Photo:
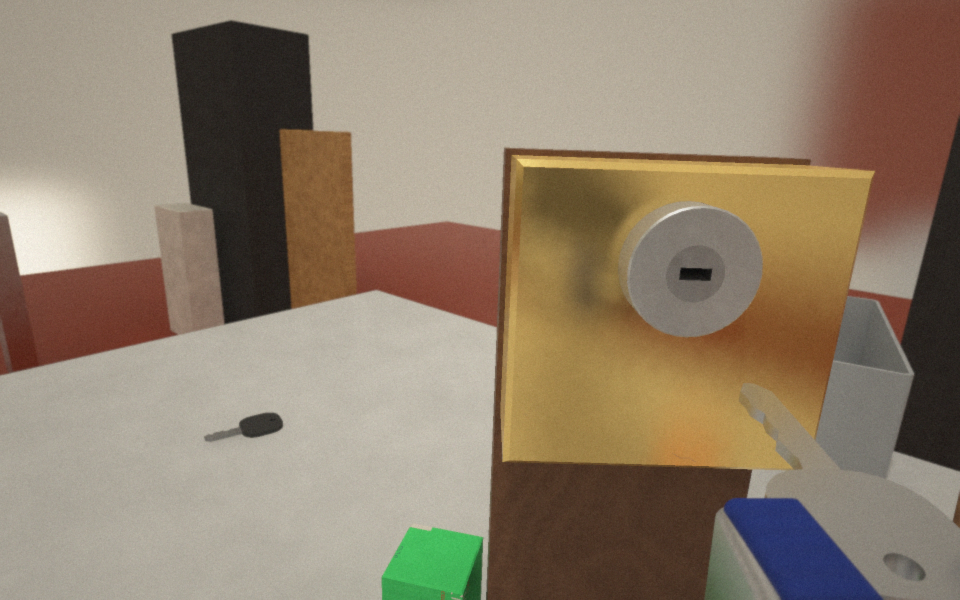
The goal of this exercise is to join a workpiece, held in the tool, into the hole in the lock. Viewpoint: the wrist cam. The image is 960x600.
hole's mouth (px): [695, 274]
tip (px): [747, 388]
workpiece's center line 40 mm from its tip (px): [879, 551]
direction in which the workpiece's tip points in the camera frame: [0.04, -0.34, 0.94]
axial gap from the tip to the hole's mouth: 13.9 mm
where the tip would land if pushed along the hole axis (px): [718, 359]
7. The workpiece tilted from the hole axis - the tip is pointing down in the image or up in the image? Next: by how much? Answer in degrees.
up, 4°
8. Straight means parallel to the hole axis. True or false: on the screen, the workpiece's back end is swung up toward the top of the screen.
False
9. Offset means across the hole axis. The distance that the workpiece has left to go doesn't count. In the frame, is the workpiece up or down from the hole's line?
It's down from the line in the frame.
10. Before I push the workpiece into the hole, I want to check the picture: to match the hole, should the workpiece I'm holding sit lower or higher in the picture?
higher
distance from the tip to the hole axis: 20.2 mm
